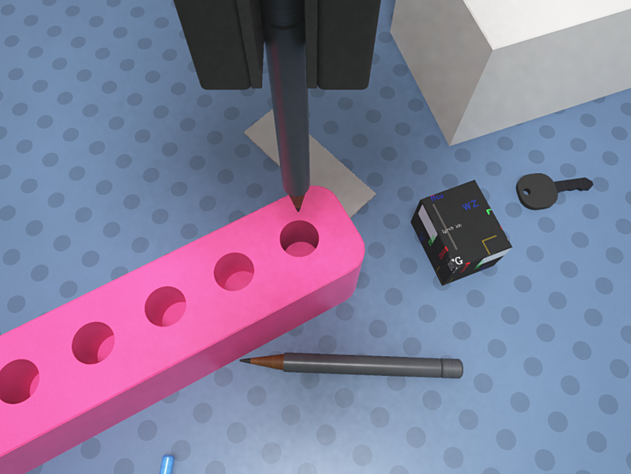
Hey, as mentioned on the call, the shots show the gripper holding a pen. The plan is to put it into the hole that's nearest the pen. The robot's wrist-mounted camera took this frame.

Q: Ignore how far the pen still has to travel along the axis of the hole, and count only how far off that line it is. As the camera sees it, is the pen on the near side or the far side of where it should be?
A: the near side
